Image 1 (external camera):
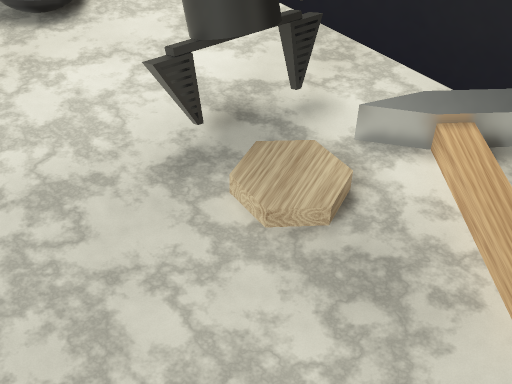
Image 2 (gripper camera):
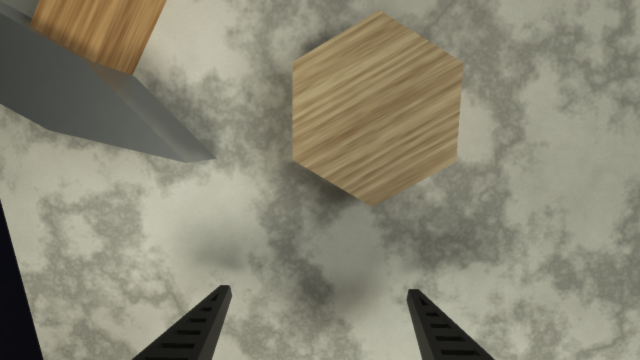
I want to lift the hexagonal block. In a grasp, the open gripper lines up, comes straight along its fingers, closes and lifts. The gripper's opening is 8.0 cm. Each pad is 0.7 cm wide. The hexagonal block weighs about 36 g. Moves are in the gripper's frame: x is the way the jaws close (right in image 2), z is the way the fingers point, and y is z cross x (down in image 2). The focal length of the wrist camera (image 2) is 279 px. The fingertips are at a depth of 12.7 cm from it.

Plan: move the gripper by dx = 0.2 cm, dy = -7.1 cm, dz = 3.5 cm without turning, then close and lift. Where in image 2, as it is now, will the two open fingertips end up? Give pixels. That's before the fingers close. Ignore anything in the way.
[236, 116] and [415, 118]

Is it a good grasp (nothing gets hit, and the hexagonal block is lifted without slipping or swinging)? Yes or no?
No

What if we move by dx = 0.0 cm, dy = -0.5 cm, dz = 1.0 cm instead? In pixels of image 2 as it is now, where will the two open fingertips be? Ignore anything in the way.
[235, 267] and [403, 270]

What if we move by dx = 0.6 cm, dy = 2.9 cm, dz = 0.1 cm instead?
[251, 329] and [409, 332]

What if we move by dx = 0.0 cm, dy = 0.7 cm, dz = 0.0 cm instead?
[233, 301] and [405, 305]

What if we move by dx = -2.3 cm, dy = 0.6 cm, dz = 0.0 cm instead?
[184, 298] and [355, 302]
